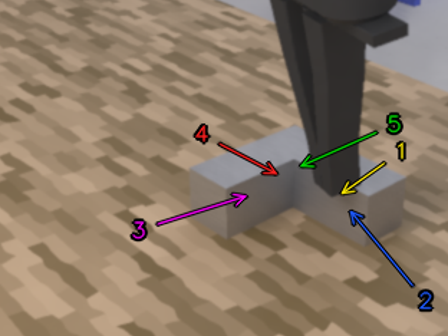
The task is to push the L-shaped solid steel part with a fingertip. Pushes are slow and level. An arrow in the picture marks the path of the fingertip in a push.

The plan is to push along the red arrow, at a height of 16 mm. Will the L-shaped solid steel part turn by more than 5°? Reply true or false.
false
